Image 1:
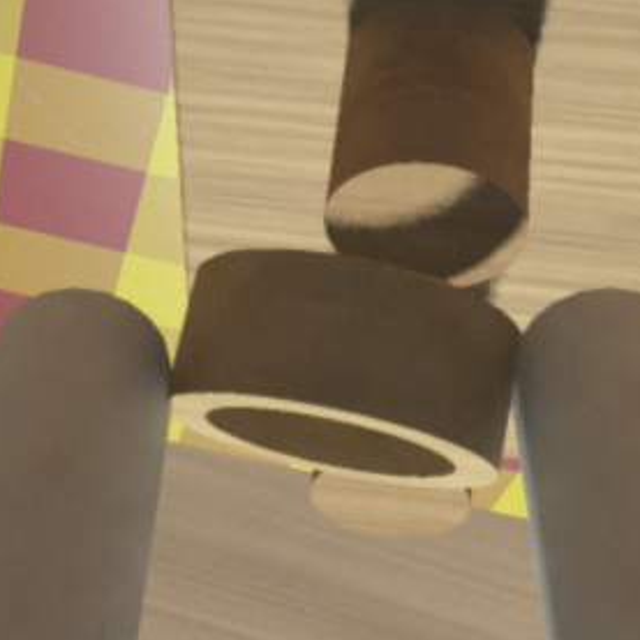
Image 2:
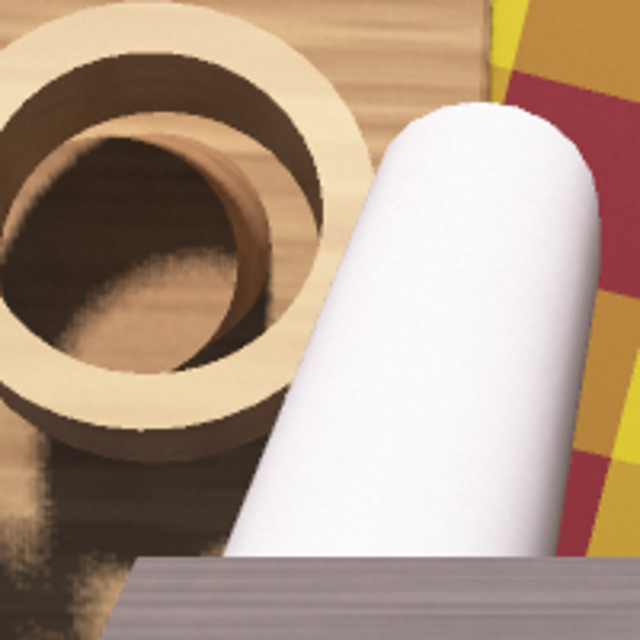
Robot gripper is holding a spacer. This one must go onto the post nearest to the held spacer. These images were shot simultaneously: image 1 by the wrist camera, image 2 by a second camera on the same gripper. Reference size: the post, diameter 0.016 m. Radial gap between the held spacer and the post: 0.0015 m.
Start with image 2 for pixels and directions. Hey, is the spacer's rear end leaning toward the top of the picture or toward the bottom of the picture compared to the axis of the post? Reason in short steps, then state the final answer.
Leading end at (162, 259)
10 mm back along its center line: (152, 213)
If it were straight, that would be at (132, 271)
The difference has a component of 56.9 px toward the top of the picture
At about 17.59 px/mm, that's 56.9 / 17.59 = 3.2 mm
Its rear end leans asin(3.2 / 10) = 19° that way, so its leading end points toward the bottom of the picture
=> up
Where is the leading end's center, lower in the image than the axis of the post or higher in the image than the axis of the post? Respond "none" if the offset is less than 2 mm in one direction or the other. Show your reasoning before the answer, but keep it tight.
Leading end at (162, 259), post at (110, 261)
Gap along the axis ≈ 7.4 mm
Pushed straight on, it lands at (182, 251)
Its miss has a component of 8.7 px toward the top of the picture
Scale that way ≈ 15.51 px/mm
Offset = 8.7 / 15.51 = 0.6 mm
=> none
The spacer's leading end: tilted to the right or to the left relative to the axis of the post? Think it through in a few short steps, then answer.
Leading end at (162, 259)
10 mm back along its center line: (152, 213)
If it were straight, that would be at (132, 271)
The difference has a component of 19.9 px to the right
At about 18.03 px/mm, that's 19.9 / 18.03 = 1.1 mm
Its rear end leans asin(1.1 / 10) = 6° that way, so its leading end points to the left
=> left
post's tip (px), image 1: (425, 229)
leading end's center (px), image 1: (359, 305)
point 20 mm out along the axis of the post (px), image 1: (405, 453)
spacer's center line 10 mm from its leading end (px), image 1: (331, 433)
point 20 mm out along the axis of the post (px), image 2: (40, 285)
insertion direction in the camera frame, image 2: [-0.10, -0.08, 0.99]
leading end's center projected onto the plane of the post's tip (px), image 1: (367, 228)
